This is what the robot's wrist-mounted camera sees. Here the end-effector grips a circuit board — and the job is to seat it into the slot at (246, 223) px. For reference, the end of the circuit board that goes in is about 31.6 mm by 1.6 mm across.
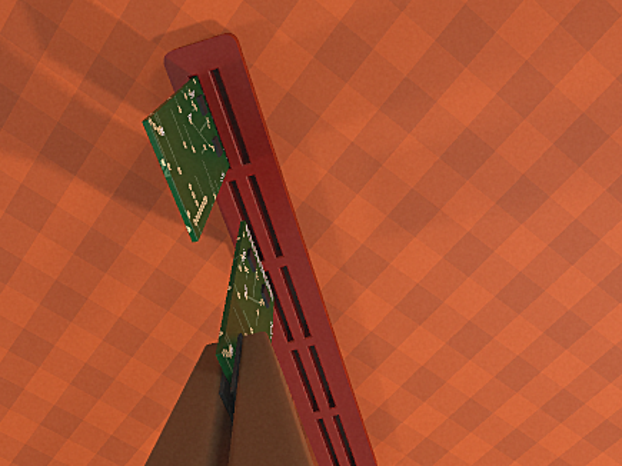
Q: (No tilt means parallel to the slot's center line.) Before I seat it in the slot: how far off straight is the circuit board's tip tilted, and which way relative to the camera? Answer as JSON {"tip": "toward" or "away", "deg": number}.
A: {"tip": "toward", "deg": 4}
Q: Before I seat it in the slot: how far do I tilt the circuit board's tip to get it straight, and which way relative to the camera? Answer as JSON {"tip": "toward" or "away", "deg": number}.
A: {"tip": "away", "deg": 4}
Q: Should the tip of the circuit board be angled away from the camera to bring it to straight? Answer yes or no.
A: yes
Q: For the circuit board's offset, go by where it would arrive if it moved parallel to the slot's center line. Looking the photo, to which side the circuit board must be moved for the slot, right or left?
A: Left
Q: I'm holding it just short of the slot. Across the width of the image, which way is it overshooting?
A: To the right.
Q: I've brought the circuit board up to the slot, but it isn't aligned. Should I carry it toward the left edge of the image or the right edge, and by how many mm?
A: The left edge, 6.5 mm
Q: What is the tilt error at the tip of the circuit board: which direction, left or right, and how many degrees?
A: Left, 2°
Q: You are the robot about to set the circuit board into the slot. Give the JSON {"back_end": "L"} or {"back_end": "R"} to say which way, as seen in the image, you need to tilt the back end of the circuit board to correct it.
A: {"back_end": "L"}
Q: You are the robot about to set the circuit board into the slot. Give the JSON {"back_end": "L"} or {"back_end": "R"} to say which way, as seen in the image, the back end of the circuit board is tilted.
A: {"back_end": "R"}
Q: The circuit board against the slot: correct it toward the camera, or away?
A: toward the camera
